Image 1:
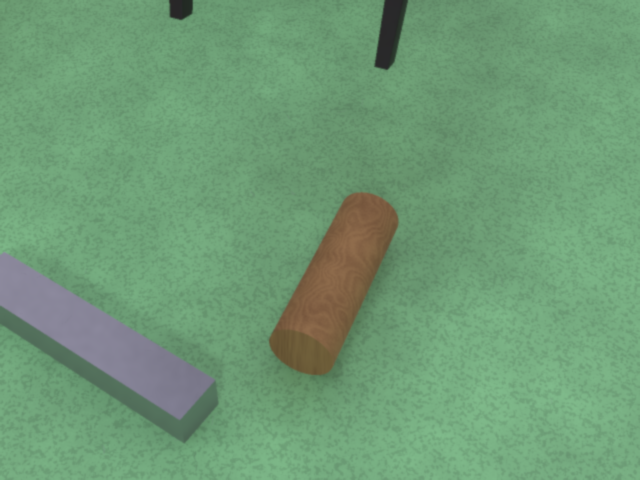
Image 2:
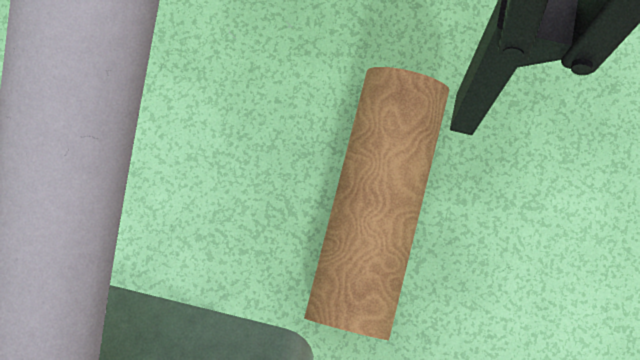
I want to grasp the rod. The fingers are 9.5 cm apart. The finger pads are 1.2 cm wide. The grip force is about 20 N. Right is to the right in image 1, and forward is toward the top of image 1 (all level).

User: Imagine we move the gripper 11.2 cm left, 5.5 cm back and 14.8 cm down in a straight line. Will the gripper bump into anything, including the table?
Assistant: Yes.
